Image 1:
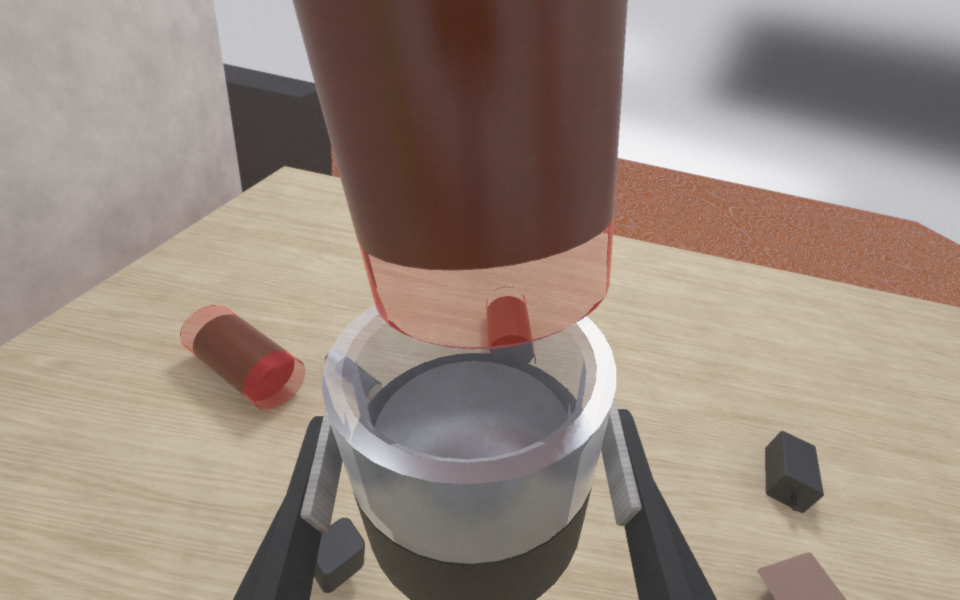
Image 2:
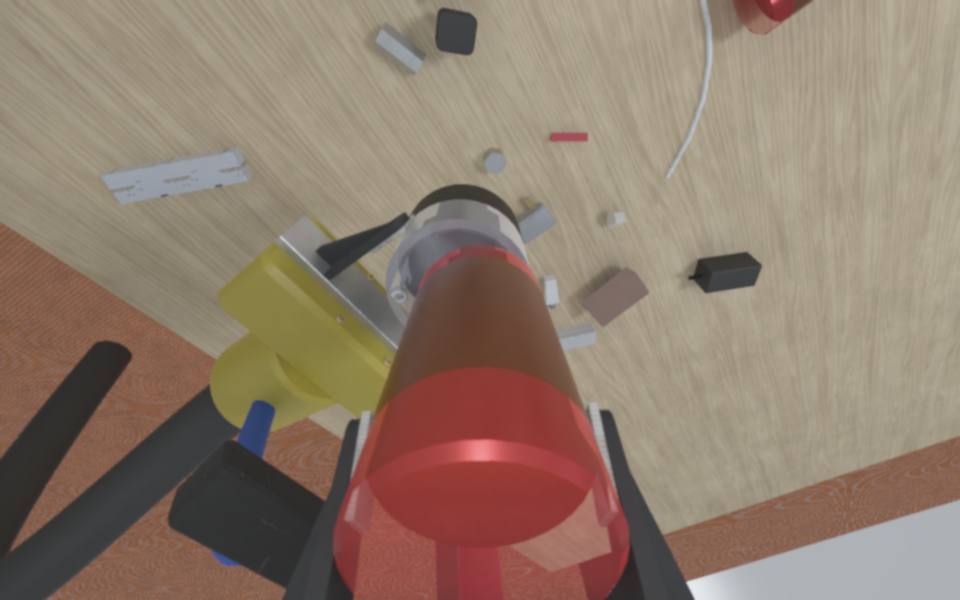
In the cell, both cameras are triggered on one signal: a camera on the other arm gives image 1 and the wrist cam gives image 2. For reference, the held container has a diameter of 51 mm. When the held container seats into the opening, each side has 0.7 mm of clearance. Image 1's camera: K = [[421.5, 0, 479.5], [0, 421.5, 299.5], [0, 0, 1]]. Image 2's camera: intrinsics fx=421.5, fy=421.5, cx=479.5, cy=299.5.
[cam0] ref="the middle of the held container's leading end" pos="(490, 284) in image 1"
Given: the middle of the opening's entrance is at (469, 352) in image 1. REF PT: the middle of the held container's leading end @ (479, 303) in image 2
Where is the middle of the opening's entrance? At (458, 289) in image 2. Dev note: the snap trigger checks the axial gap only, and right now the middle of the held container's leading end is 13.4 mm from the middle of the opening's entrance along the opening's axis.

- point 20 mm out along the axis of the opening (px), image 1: (466, 277)
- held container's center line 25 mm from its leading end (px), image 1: (479, 171)
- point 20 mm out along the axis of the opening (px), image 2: (456, 313)
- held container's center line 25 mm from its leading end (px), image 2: (479, 331)
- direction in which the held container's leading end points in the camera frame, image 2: [0.00, -0.39, 0.92]
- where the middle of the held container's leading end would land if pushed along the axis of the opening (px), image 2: (479, 288)
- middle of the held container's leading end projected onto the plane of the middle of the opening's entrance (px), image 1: (490, 331)
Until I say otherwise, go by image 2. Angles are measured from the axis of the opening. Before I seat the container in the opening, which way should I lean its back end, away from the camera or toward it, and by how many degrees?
Away from the camera, by 6 degrees.
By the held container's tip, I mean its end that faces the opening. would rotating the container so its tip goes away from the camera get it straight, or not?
no
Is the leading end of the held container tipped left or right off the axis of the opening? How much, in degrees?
0 degrees
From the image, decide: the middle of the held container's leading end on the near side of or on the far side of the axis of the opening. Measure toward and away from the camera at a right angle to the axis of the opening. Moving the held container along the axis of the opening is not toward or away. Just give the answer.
near side
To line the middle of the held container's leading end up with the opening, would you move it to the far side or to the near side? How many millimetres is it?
0.9 mm to the far side
